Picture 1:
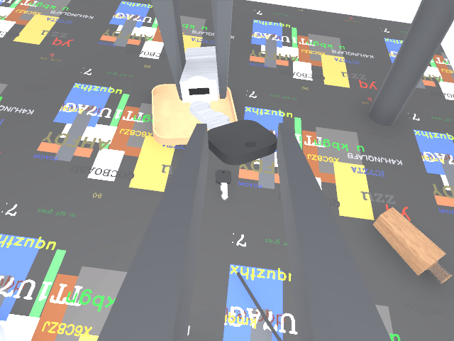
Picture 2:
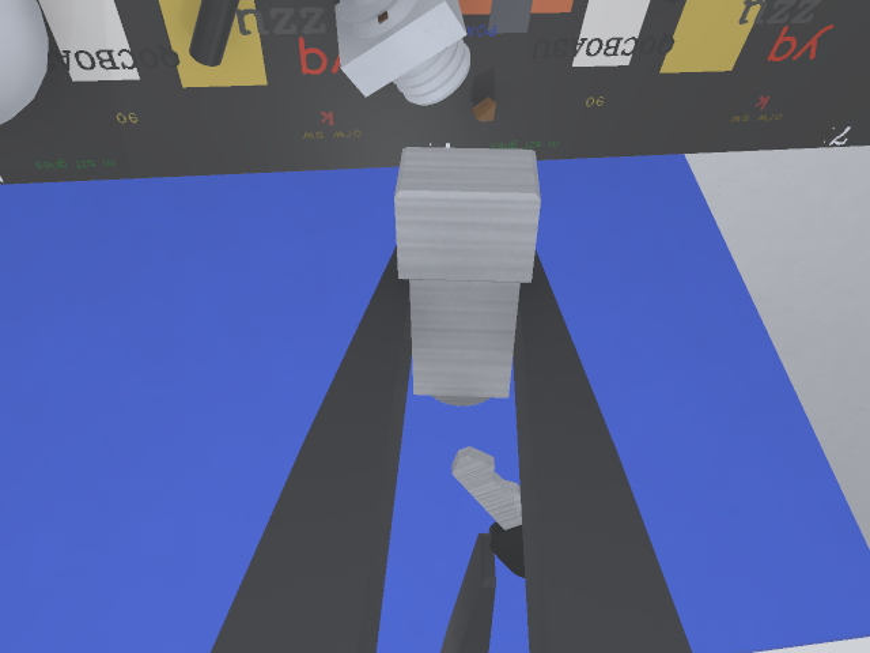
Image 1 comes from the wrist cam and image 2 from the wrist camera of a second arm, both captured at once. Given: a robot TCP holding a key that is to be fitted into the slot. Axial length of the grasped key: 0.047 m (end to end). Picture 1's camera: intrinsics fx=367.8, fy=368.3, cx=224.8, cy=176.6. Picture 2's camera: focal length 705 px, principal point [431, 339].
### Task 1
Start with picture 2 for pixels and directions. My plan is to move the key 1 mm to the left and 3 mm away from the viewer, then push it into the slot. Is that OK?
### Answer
No. Tilt the key's back end 31° to the left, pivoting on its leading end. Twist it 3° anticlockwise, as seen from its back end. Then make that move, and slide it straight in.
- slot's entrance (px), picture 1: [199, 91]
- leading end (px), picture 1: [196, 104]
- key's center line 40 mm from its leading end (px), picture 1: [246, 145]
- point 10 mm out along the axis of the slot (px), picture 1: [197, 101]
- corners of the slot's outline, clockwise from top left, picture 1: [188, 88], [209, 87], [209, 94], [189, 95]
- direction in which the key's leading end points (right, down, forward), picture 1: [-0.49, -0.50, 0.72]
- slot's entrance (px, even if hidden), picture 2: [461, 375]
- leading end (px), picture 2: [464, 453]
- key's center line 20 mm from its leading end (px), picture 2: [510, 505]
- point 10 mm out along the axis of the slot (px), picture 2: [460, 411]
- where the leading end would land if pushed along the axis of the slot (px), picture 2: [466, 387]
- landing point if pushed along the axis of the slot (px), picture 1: [200, 85]
